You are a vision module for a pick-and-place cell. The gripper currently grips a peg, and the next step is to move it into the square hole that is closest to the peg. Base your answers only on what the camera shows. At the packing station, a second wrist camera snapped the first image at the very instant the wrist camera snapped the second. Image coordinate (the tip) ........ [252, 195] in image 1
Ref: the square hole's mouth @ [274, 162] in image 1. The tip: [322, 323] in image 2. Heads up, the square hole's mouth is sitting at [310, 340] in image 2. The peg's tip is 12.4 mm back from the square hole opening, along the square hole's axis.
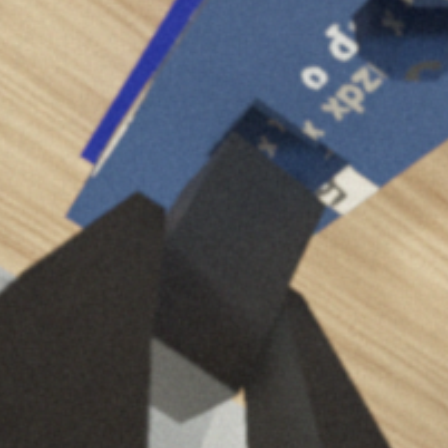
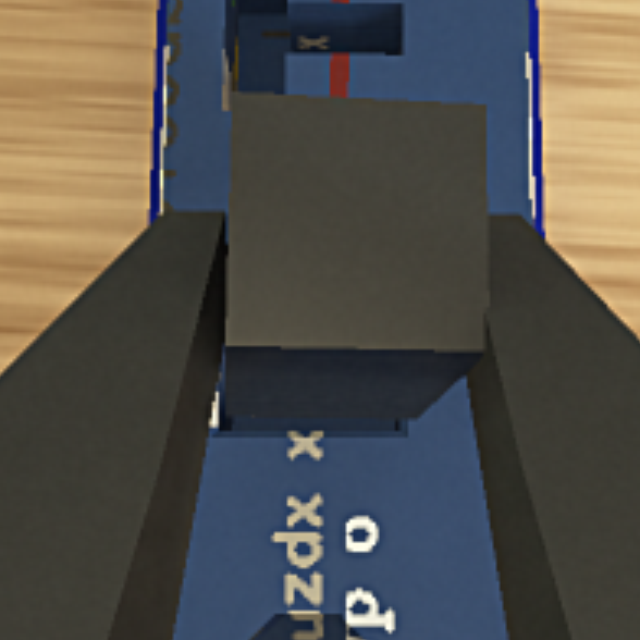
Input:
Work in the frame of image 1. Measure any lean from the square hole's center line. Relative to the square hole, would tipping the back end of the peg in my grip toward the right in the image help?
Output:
Yes
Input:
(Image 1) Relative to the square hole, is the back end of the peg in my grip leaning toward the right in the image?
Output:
No
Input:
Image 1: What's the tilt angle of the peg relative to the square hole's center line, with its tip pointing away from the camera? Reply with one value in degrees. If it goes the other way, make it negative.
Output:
+2
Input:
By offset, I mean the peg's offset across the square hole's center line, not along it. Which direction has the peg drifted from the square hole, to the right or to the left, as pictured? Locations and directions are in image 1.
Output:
It has drifted to the left.
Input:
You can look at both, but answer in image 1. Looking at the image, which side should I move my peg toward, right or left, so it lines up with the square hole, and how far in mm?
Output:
Right, 2 mm
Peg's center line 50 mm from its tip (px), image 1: [156, 370]
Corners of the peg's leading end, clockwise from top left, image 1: [234, 131], [327, 204], [268, 250], [183, 187]
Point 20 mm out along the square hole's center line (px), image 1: [248, 225]
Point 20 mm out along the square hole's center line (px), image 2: [306, 309]
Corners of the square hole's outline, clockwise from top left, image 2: [222, 253], [400, 254], [400, 430], [217, 430]
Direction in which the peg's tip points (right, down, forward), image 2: [-0.15, 0.21, 0.97]
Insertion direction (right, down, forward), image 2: [-0.06, 0.23, 0.97]
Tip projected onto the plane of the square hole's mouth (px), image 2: [324, 342]
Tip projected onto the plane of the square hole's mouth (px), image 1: [268, 157]
